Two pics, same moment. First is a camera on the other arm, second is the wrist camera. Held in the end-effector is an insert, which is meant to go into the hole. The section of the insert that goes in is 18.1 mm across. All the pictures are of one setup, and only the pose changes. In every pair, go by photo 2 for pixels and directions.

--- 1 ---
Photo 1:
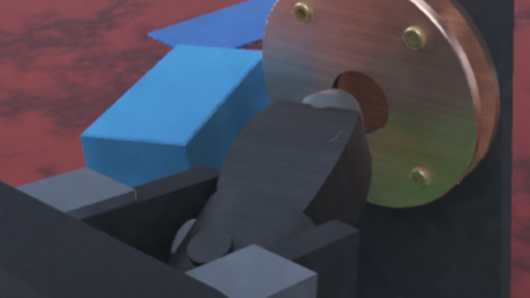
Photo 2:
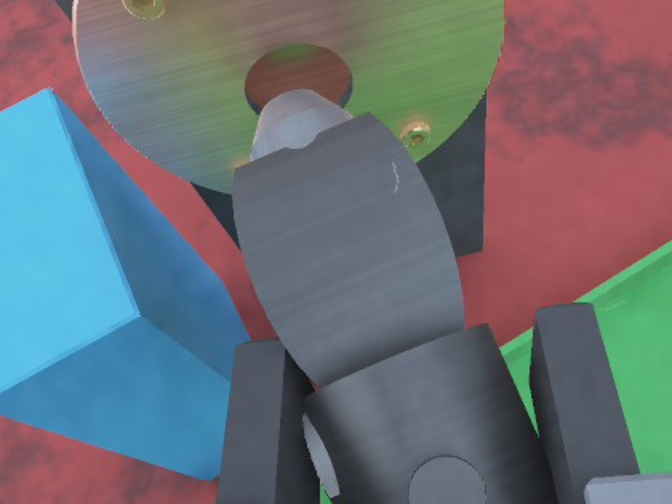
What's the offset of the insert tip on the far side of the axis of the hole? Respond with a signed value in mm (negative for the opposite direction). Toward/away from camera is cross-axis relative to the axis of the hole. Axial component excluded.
-1.5
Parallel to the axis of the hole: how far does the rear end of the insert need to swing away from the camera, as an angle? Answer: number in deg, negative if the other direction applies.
-14.7

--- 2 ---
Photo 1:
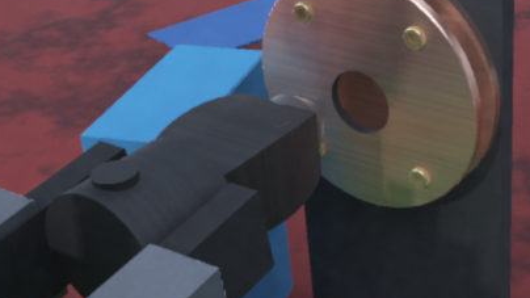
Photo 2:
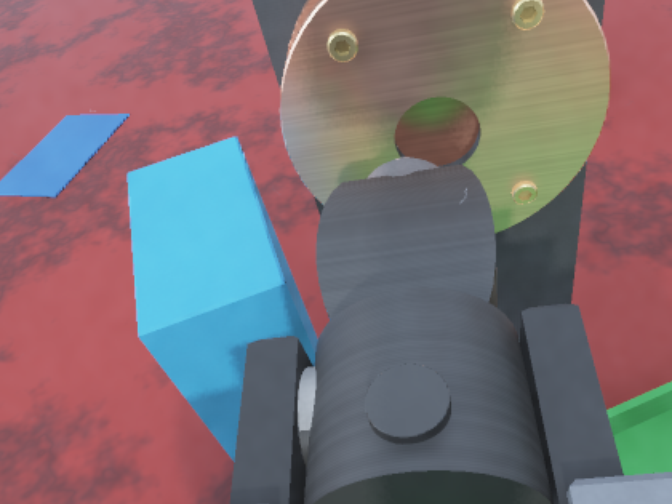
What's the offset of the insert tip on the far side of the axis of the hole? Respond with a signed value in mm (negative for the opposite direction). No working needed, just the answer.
+0.3
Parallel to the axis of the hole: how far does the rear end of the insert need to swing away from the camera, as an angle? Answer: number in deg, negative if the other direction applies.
0.0

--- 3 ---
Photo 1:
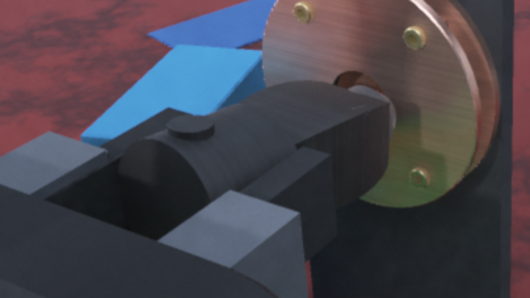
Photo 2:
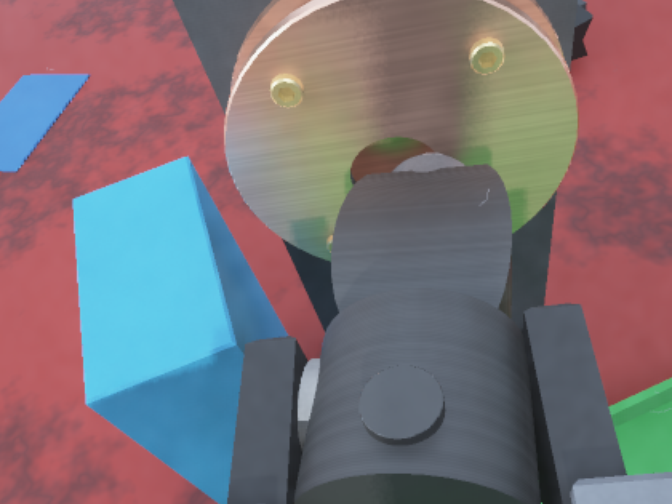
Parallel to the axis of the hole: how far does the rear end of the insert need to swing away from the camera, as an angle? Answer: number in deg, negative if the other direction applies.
+6.2

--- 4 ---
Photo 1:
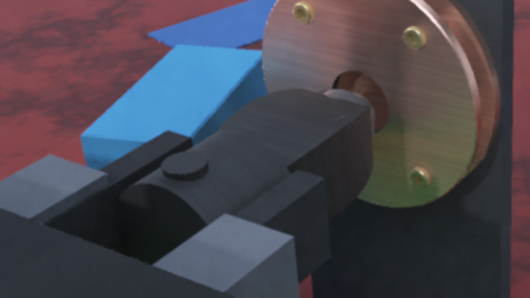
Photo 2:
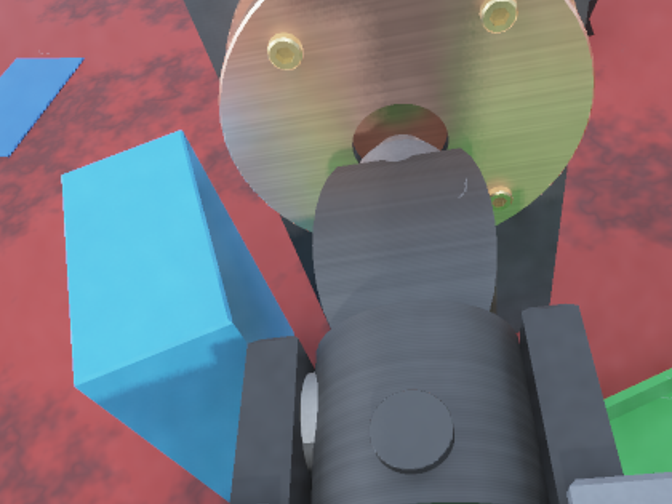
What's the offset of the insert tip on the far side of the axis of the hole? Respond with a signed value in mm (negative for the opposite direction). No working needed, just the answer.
+2.3
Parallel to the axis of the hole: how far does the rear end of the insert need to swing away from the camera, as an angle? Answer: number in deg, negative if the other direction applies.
0.0

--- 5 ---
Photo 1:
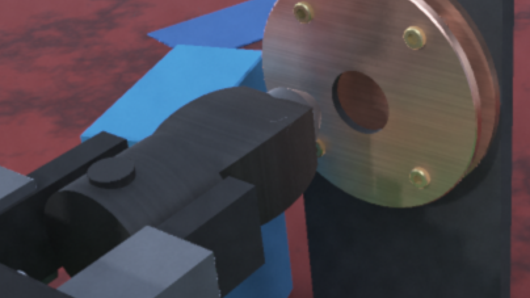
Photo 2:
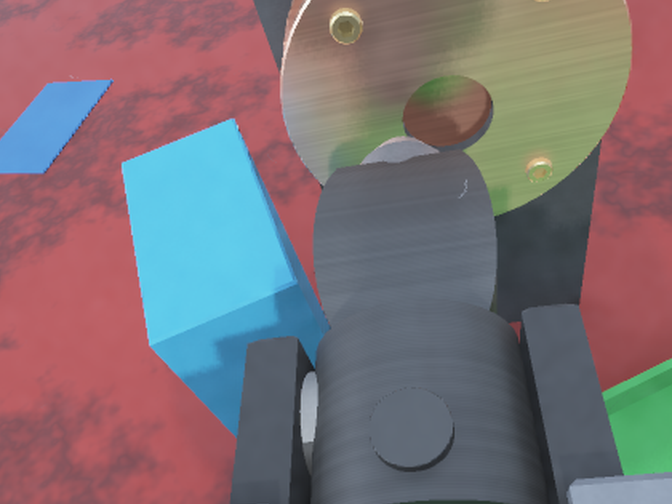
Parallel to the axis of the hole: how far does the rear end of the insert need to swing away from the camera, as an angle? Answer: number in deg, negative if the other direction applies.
-1.8
